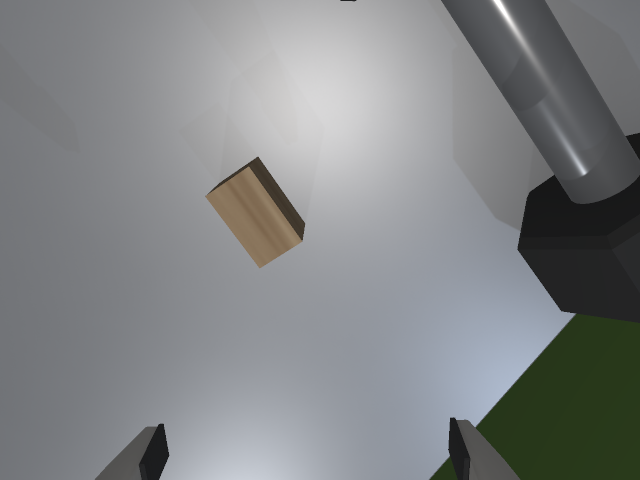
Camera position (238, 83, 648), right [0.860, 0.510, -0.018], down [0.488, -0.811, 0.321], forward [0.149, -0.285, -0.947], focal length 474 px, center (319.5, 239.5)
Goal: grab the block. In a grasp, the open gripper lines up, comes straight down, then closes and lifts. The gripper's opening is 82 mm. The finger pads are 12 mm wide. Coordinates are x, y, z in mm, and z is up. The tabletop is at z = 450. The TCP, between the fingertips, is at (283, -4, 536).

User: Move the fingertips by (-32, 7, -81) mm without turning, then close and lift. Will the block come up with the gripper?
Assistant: No.

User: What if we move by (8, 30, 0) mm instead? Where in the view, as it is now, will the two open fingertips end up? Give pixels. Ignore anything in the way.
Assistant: (238, 376) and (537, 368)
